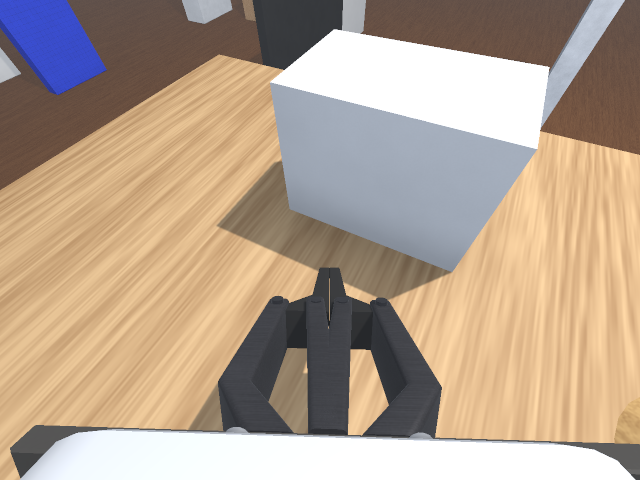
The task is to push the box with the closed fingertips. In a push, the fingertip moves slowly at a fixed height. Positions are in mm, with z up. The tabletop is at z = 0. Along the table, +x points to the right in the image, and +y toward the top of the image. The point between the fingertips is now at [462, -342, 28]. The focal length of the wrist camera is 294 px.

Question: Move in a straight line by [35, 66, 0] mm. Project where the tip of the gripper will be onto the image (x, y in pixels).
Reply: [380, 193]

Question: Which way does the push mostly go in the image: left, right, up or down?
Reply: up

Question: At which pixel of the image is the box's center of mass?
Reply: [393, 152]

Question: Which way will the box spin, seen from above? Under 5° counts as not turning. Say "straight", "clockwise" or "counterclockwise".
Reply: straight
